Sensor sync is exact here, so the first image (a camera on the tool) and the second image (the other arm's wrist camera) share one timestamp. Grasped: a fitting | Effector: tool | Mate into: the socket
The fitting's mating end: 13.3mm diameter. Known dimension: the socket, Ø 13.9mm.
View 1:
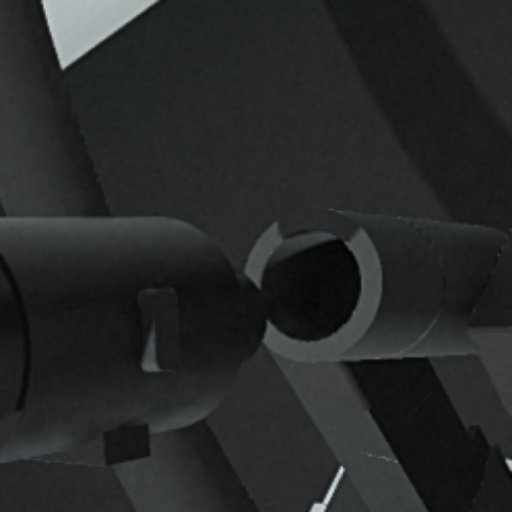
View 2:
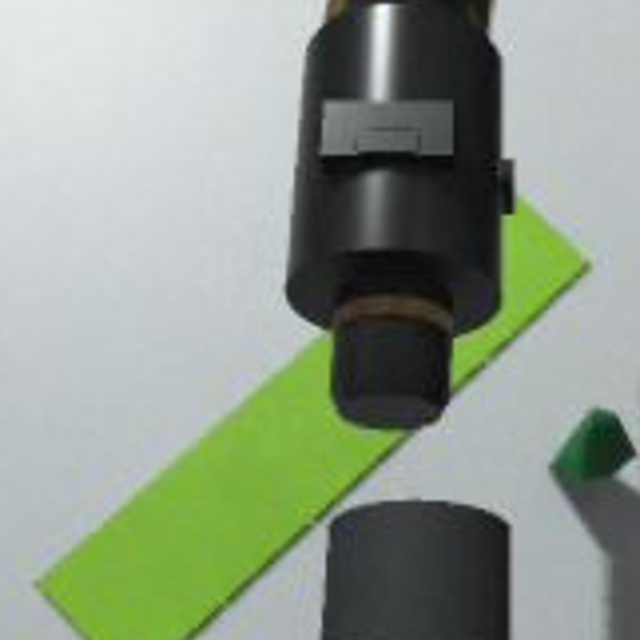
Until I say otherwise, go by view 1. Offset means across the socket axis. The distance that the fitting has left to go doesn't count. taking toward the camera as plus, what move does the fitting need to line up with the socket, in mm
+3.2 mm
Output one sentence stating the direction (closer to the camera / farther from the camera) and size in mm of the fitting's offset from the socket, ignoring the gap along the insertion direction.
The fitting is 3.2 mm farther from the camera.
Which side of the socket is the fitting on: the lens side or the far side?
the far side
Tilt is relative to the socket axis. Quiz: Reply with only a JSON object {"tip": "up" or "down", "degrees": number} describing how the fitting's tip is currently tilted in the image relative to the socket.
{"tip": "up", "degrees": 3}
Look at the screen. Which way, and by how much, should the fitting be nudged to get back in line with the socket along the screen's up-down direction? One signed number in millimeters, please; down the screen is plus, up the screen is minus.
-4.0 mm
